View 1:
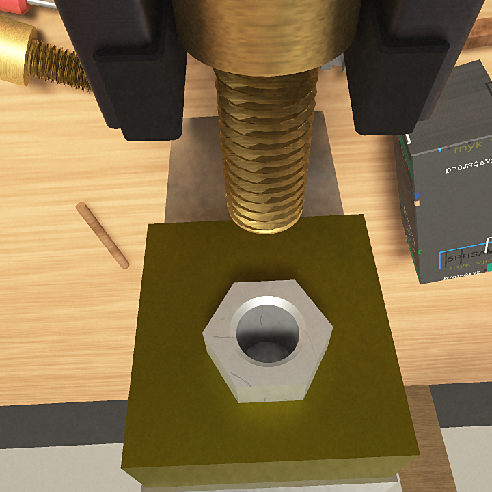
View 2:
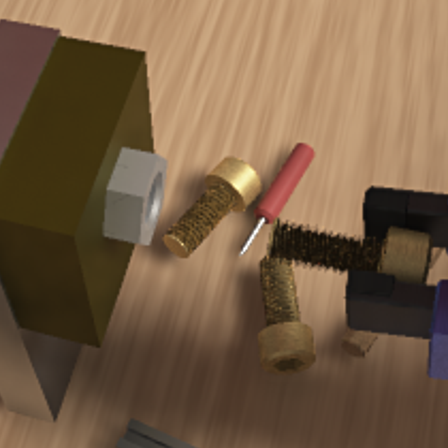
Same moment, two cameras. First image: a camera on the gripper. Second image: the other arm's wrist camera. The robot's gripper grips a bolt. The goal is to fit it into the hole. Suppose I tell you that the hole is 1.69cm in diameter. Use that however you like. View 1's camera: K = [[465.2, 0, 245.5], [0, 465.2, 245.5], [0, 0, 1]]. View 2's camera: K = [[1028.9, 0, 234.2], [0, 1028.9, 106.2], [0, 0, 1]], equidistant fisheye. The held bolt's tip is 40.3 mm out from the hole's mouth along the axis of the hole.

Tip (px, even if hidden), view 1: x=265, y=205
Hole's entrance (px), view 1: x=267, y=329
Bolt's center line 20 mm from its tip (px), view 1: x=265, y=128
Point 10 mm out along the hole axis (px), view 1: x=268, y=312
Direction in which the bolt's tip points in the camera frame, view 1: [0.03, 0.59, 0.81]
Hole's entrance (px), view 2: x=154, y=201
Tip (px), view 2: x=270, y=238
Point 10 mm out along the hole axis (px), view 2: x=182, y=207
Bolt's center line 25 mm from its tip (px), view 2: x=343, y=254
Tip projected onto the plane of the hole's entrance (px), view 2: x=155, y=214
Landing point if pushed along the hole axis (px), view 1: x=265, y=300
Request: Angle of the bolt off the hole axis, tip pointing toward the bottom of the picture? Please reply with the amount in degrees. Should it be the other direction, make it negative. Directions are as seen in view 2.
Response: 0
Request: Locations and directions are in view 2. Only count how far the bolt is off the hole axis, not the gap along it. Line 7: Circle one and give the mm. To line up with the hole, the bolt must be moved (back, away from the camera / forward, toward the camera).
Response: Forward, toward the camera, 7.6 mm
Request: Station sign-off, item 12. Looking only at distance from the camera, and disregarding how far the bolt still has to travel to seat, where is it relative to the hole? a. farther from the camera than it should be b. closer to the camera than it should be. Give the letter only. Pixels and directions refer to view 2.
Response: a
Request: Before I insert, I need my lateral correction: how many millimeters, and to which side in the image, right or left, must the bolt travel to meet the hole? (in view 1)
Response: 0.8 mm, right
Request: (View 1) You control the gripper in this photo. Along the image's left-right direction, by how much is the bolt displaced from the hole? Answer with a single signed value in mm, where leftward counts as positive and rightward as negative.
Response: +0.8 mm
